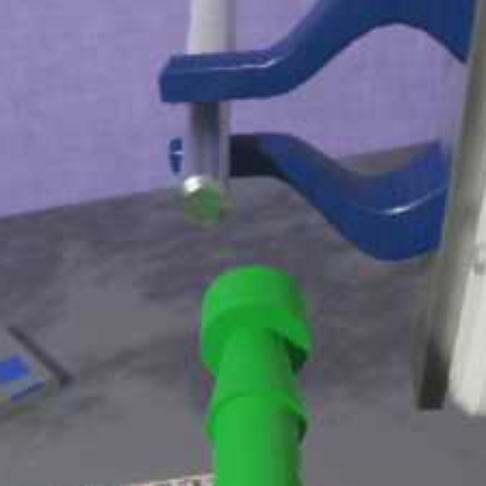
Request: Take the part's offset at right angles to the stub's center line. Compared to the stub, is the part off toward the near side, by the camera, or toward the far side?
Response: Toward the far side, 12.7 mm.
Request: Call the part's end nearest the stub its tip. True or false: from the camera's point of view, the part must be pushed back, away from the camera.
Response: False
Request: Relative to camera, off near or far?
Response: Far
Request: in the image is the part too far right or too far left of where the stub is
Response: too far right
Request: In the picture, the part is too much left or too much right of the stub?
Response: Too much right
